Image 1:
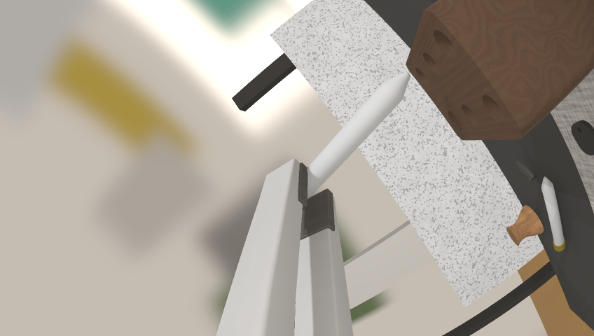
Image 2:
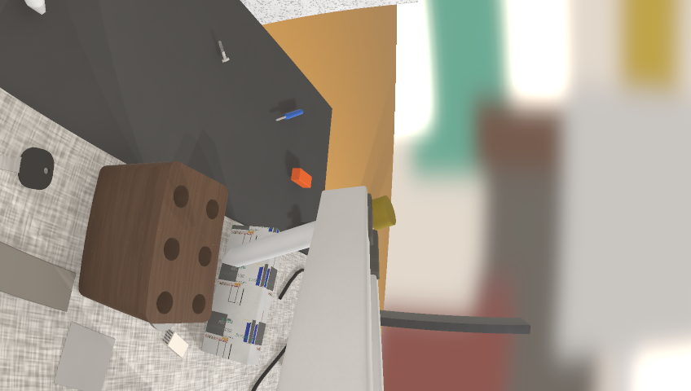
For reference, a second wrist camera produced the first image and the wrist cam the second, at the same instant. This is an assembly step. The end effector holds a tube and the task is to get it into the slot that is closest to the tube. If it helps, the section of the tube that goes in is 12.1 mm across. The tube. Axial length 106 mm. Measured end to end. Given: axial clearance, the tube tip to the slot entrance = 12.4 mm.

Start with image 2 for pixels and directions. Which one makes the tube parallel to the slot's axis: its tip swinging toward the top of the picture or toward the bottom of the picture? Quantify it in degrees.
17 degrees up
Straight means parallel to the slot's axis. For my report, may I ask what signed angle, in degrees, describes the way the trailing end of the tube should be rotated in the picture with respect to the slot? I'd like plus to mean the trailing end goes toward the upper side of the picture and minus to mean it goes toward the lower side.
-17°
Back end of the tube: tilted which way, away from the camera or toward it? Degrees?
Toward the camera, 9°
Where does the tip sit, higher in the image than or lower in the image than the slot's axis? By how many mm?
1 mm lower
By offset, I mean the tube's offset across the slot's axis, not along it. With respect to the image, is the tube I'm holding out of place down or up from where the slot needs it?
down
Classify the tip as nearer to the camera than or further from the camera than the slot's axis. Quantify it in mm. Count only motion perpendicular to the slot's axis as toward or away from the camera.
3 mm further
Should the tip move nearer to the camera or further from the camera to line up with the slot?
Nearer
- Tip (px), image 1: [408, 73]
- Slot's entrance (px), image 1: [431, 63]
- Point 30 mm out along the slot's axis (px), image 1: [382, 101]
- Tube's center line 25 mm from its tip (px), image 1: [373, 112]
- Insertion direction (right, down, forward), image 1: [0.77, -0.59, -0.26]
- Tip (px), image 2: [223, 260]
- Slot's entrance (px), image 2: [205, 256]
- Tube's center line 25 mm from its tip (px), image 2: [254, 251]
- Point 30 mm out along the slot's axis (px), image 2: [244, 261]
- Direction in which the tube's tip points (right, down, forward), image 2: [-0.88, 0.30, 0.35]
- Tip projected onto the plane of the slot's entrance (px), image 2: [207, 258]
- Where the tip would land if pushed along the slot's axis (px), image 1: [428, 58]
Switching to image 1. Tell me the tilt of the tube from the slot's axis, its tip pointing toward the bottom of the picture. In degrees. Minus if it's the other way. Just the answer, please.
-10
